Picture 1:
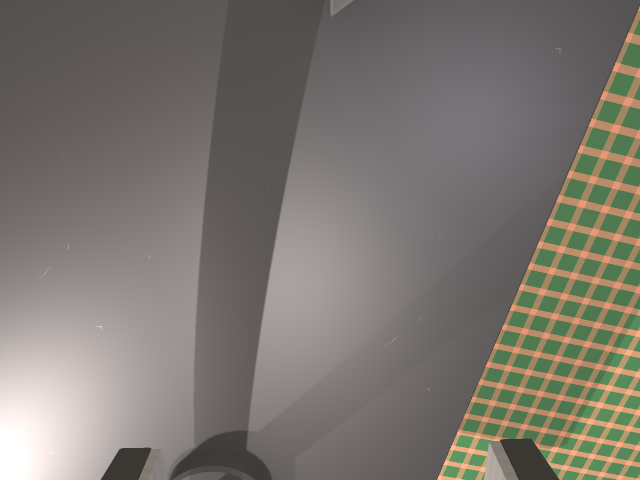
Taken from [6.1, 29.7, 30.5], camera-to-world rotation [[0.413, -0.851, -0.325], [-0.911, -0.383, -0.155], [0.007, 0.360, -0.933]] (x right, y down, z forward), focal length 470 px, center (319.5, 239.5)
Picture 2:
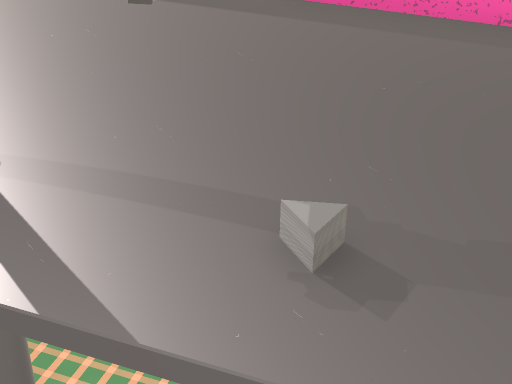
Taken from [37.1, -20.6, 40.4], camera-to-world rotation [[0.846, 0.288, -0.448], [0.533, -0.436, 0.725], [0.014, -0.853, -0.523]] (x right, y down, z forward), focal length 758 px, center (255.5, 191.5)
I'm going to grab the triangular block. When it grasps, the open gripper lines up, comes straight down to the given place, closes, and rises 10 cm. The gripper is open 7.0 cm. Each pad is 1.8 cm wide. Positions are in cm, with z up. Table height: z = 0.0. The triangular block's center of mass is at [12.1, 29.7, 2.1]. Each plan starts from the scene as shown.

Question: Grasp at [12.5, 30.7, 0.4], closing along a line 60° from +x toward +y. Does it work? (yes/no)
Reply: yes

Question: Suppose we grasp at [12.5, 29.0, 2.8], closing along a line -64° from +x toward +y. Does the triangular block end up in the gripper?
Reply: Yes

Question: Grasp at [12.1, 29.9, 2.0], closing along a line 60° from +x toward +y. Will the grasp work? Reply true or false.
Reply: true

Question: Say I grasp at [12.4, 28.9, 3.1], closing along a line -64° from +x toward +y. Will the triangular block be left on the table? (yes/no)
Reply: no

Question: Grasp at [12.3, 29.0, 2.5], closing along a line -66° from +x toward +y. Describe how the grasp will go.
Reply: It's held firmly, and lifts cleanly.
